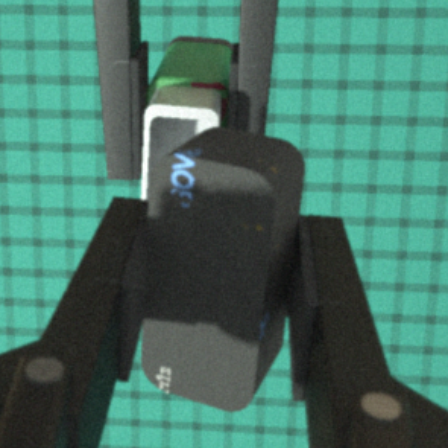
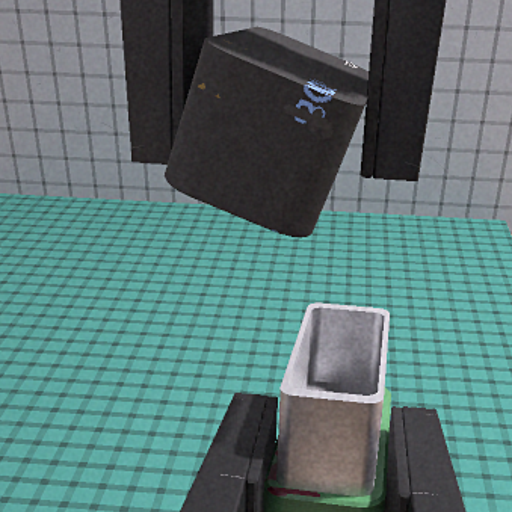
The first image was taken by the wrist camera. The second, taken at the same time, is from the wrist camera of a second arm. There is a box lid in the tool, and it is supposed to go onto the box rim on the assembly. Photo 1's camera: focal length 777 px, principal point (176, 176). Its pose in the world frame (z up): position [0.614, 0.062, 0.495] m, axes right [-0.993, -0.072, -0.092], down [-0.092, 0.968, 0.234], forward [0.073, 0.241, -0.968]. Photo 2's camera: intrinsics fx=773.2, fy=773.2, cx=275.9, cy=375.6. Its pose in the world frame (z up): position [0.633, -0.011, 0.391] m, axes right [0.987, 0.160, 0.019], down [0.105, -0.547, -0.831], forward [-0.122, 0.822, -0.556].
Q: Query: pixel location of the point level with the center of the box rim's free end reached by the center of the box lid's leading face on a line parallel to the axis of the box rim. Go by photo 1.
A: (241, 190)
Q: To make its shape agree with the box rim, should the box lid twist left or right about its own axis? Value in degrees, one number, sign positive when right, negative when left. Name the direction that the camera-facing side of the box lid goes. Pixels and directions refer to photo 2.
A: 0
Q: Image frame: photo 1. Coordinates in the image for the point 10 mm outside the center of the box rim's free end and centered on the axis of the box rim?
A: (172, 209)
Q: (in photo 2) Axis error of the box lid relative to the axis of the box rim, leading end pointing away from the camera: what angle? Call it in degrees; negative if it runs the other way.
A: 2
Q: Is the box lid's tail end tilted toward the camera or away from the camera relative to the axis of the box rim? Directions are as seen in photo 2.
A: toward
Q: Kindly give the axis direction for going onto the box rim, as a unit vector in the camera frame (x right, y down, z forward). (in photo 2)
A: [-0.03, 0.90, 0.44]
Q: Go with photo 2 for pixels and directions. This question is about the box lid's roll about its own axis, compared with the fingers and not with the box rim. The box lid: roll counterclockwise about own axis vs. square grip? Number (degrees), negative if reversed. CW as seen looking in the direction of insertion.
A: 0
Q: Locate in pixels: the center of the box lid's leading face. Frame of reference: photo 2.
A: (261, 177)
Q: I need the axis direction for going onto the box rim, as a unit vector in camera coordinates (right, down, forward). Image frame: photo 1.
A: [0.10, -0.36, 0.93]
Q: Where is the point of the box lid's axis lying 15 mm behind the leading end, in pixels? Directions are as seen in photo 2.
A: (293, 87)
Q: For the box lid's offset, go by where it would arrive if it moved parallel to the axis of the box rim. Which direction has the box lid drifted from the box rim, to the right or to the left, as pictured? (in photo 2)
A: It has drifted to the left.
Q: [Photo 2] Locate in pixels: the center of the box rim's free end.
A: (341, 346)
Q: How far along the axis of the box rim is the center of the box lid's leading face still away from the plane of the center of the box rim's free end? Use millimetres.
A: 29.7 mm
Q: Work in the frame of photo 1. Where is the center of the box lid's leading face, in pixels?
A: (239, 247)
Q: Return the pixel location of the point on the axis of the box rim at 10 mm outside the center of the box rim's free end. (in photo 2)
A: (345, 294)
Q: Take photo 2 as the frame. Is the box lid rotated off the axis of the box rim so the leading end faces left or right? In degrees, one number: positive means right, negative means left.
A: -18
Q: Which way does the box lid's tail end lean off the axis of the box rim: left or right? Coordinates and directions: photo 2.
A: right
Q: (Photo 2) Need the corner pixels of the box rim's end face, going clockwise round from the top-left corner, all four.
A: (309, 302), (390, 309), (383, 404), (277, 393)
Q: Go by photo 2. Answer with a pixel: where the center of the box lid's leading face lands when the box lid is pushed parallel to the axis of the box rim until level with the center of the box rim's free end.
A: (256, 342)
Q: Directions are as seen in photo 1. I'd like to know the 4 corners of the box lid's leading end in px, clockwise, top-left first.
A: (195, 121), (309, 143), (280, 365), (179, 335)
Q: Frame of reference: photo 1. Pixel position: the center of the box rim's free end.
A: (176, 192)
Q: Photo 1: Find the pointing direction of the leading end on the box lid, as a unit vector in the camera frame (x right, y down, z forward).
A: [0.41, -0.31, 0.86]
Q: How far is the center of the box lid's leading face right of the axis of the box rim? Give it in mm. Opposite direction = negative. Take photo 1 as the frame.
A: 15.0
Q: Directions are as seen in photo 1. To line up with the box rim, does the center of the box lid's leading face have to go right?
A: no
